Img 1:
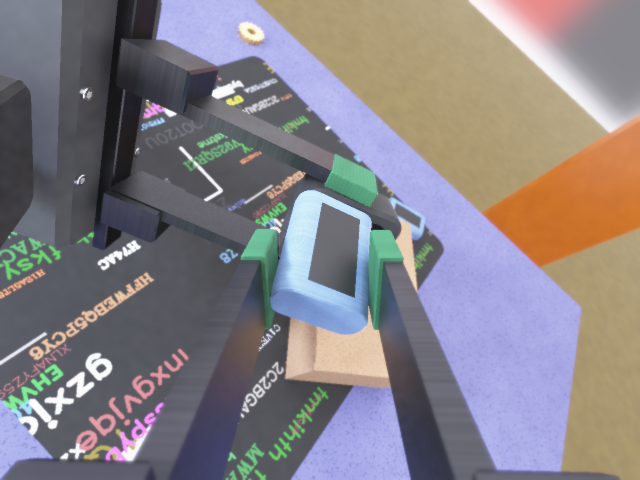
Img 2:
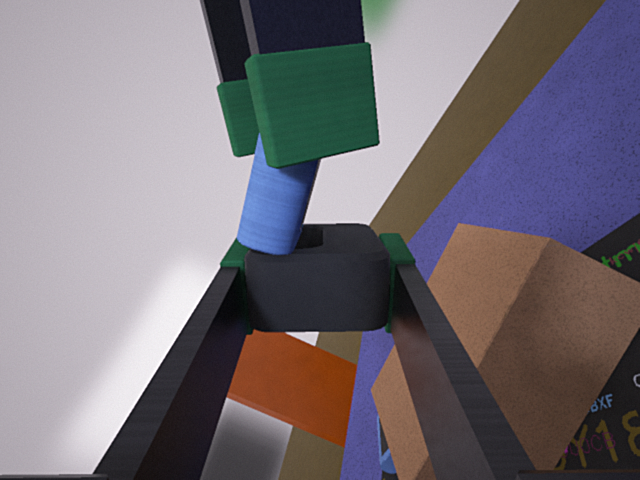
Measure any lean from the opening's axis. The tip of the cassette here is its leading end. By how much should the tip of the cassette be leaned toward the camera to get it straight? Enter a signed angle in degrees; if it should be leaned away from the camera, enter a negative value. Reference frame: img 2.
5°

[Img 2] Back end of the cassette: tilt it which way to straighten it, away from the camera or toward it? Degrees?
Away from the camera, 5°

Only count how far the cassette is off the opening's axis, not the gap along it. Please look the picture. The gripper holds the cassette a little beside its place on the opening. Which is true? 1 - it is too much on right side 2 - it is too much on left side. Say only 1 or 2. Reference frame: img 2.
2

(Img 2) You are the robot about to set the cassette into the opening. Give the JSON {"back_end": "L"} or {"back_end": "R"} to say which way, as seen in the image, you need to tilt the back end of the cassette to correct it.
{"back_end": "L"}

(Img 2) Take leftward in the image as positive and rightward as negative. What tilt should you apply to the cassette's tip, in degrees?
-16°

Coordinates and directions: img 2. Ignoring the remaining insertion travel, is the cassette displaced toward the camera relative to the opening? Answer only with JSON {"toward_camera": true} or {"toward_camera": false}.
{"toward_camera": true}

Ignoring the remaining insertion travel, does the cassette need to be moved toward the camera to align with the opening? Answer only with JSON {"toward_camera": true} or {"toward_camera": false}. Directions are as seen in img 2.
{"toward_camera": false}
